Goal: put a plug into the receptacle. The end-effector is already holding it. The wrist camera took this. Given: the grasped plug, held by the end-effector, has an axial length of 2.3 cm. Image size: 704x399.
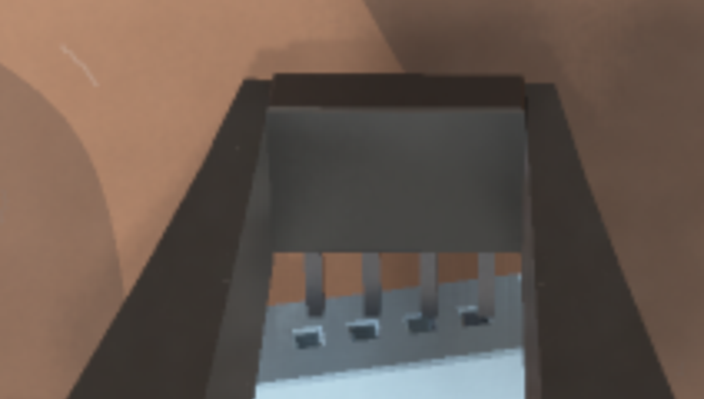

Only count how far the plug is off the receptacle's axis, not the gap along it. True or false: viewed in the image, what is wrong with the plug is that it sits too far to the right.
True
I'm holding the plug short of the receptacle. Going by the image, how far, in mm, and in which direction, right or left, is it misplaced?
0.8 mm, right
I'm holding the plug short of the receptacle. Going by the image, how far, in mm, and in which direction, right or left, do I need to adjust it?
0.8 mm, left
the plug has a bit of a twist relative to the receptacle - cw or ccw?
cw
